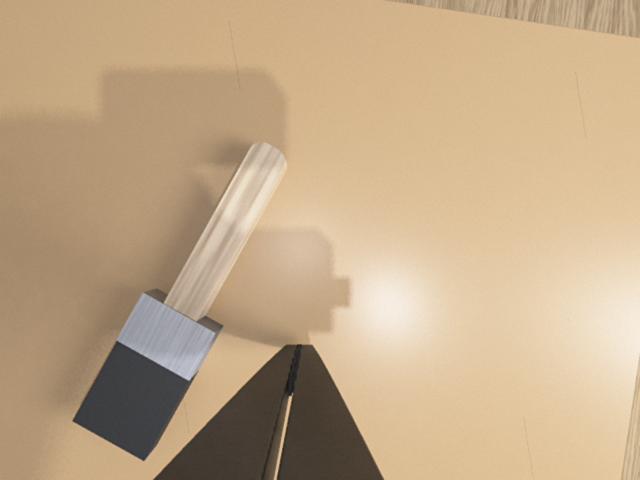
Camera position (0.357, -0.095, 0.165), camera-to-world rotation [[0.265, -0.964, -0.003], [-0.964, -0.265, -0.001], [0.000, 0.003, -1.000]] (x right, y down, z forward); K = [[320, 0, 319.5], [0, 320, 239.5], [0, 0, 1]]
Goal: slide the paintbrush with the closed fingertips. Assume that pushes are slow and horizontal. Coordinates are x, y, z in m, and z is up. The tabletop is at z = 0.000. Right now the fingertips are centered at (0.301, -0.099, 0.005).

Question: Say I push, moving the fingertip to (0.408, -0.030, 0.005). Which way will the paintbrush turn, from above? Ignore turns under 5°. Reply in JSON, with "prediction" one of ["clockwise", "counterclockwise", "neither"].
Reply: {"prediction": "counterclockwise"}

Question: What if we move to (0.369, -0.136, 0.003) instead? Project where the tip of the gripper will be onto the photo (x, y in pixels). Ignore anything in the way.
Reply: (405, 238)
